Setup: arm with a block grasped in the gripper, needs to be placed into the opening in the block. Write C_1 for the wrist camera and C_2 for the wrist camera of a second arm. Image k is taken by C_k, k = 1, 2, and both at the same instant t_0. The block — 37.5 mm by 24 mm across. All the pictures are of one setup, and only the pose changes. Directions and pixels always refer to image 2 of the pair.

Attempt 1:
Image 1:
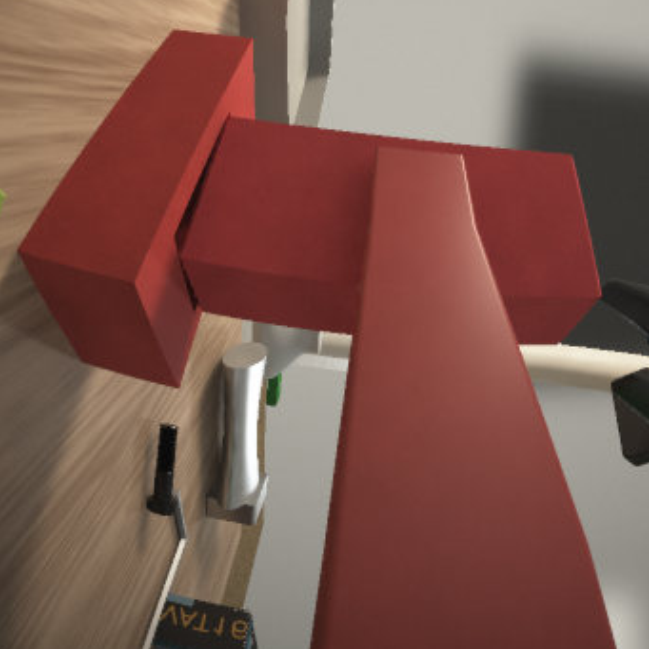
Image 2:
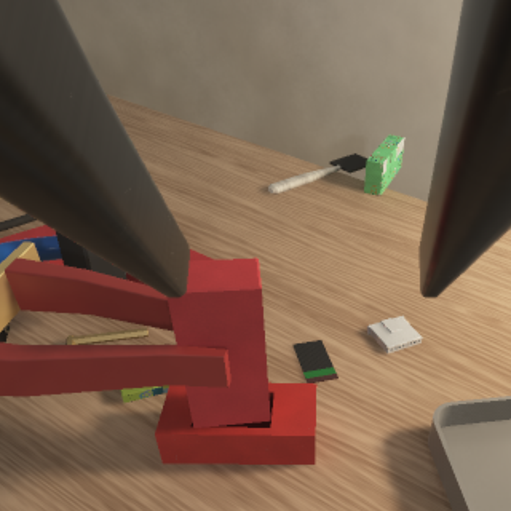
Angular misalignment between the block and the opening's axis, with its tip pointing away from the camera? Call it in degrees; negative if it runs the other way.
0
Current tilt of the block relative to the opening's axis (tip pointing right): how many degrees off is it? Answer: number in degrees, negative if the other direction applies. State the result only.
0
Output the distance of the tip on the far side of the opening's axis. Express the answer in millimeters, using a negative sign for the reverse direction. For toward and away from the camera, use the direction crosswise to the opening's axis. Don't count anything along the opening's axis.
0
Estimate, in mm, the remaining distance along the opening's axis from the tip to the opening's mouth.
0 mm

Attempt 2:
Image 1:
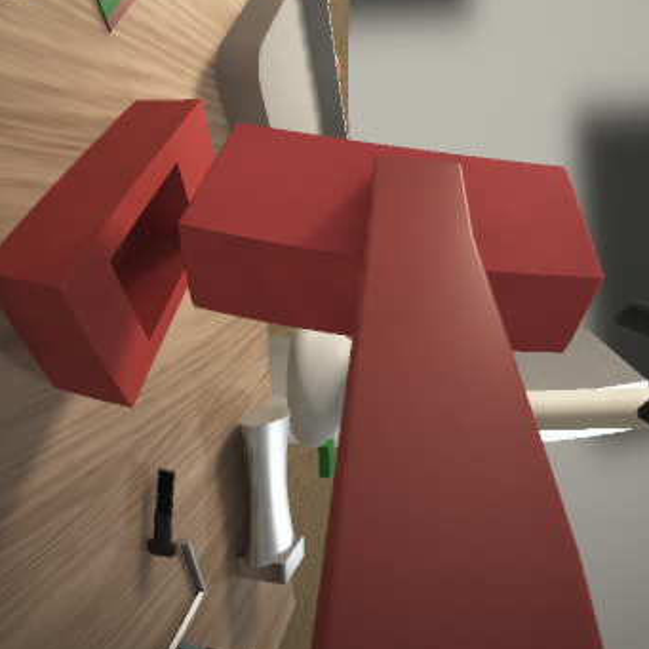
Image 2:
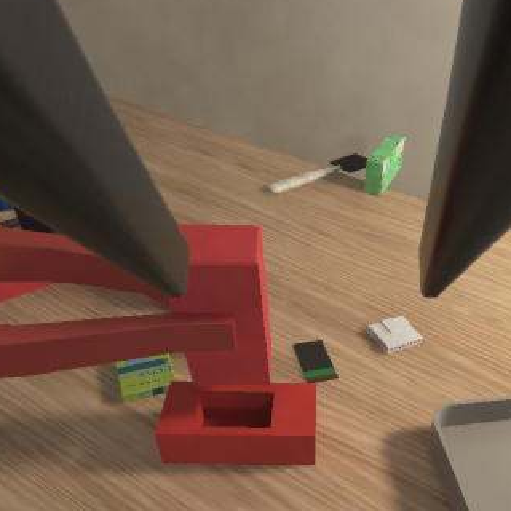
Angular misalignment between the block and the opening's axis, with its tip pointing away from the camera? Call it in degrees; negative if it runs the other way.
+11
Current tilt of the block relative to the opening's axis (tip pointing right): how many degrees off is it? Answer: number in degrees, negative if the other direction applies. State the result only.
+2
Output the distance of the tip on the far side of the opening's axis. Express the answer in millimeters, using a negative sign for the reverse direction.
+13
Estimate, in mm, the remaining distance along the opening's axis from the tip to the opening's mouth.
17 mm

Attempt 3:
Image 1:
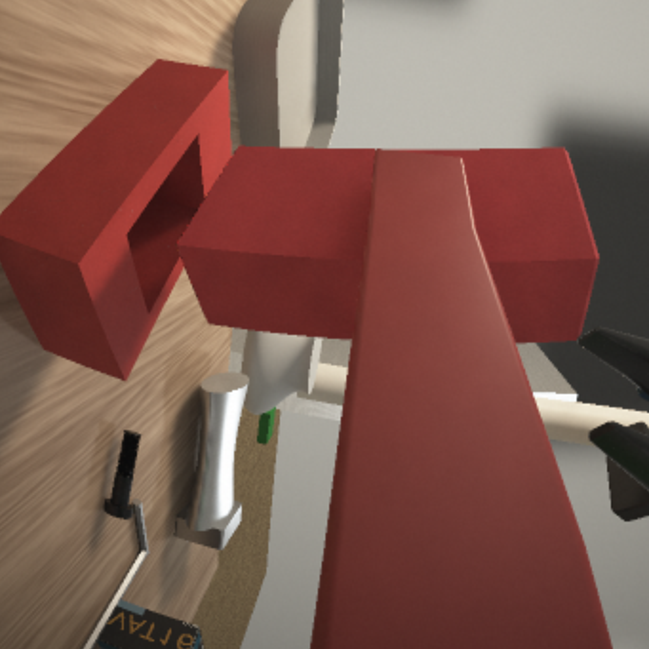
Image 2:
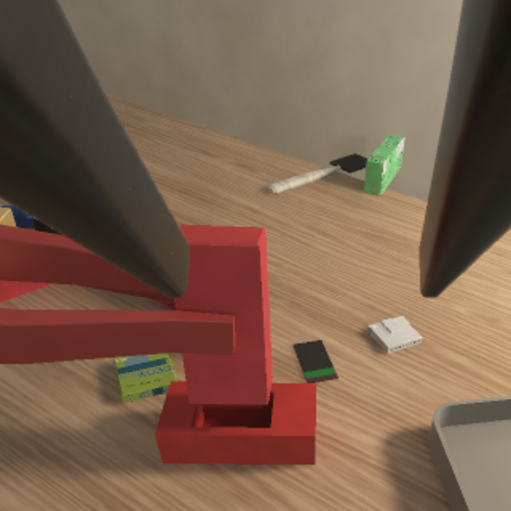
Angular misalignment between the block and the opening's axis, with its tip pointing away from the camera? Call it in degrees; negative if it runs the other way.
-10
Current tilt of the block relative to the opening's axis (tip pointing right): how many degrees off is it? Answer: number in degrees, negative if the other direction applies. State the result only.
-1
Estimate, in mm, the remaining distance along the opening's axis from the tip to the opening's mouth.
12 mm

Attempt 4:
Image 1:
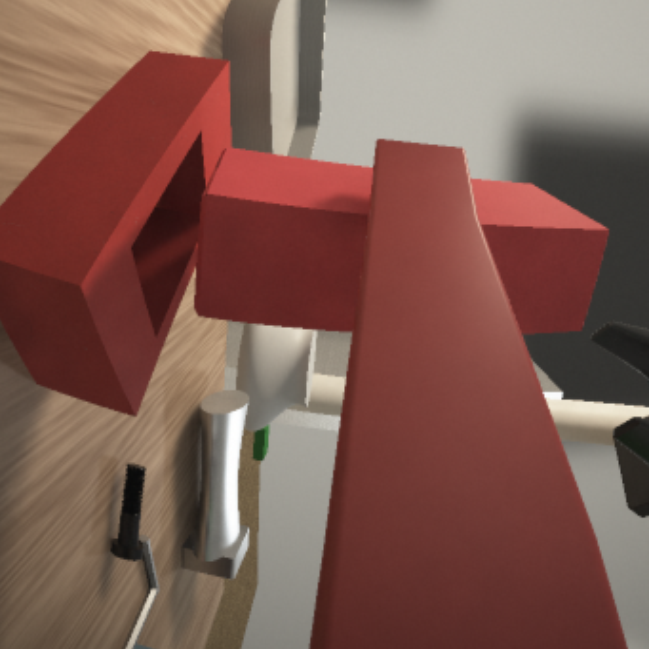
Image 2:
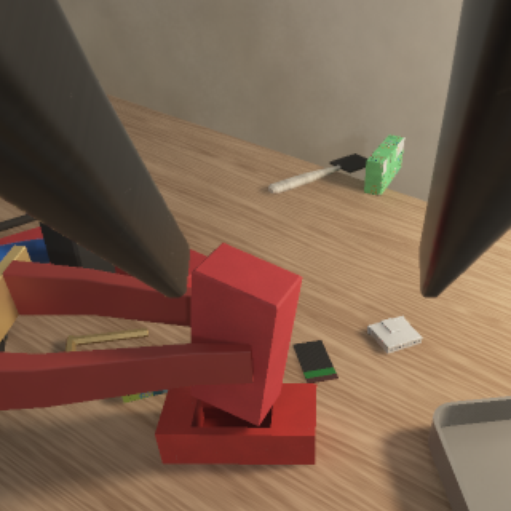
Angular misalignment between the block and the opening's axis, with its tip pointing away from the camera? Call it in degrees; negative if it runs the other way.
+9
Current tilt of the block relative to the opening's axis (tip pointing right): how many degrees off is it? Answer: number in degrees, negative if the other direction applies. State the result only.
-7
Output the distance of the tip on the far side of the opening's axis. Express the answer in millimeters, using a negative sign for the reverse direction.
+2
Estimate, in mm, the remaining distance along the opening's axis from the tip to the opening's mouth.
7 mm
